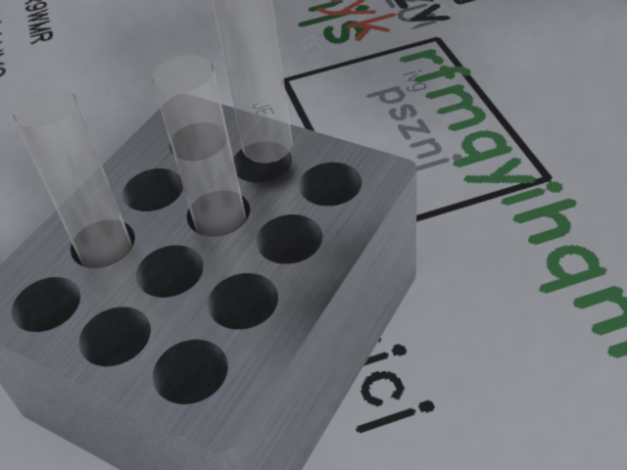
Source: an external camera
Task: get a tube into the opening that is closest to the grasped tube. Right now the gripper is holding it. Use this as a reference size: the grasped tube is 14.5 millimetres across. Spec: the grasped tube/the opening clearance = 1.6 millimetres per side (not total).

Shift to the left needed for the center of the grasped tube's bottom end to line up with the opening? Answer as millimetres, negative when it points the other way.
2.5
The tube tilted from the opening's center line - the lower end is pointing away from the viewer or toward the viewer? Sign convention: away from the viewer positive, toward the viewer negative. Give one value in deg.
0
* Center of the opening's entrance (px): [261, 161]
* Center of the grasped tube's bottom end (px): [267, 147]
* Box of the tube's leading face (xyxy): [245, 132, 290, 163]
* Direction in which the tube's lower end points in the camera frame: [0.10, 0.67, 0.73]
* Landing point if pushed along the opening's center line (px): [270, 160]
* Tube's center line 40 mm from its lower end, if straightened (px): [247, 28]
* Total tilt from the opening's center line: 0°
